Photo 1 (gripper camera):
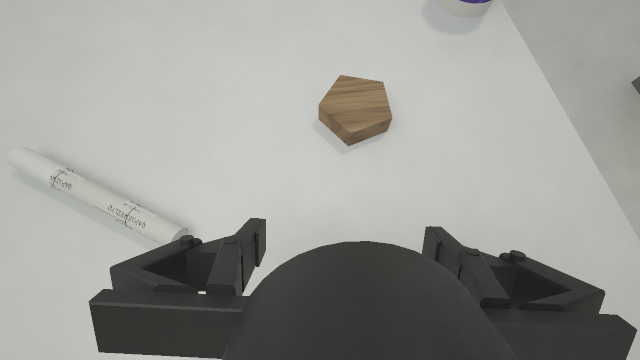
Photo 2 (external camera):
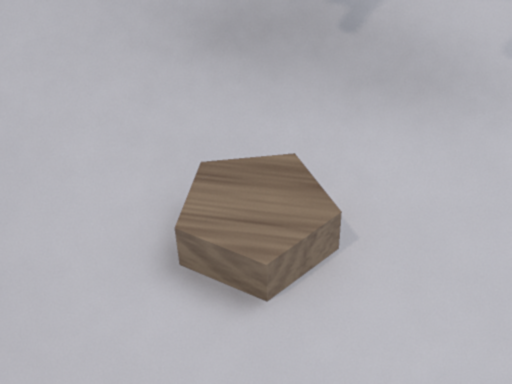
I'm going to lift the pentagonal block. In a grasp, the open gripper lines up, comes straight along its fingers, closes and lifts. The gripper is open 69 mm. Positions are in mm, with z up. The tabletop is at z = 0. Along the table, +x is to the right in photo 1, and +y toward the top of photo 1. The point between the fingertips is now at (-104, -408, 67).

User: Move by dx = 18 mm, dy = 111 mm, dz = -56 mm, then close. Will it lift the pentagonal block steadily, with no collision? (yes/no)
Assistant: yes

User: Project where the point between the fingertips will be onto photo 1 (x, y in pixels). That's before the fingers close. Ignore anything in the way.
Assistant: (357, 113)

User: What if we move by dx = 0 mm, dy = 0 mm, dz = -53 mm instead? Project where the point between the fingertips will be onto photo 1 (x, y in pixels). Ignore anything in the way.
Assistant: (337, 259)

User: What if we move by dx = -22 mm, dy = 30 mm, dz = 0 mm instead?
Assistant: (297, 176)

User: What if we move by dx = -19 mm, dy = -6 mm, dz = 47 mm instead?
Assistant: (291, 220)

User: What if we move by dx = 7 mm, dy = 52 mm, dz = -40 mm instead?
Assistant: (346, 172)

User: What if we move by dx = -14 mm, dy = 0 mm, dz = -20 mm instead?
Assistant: (314, 247)

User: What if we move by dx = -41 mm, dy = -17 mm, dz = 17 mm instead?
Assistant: (237, 272)

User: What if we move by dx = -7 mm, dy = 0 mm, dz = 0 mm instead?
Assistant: (327, 238)
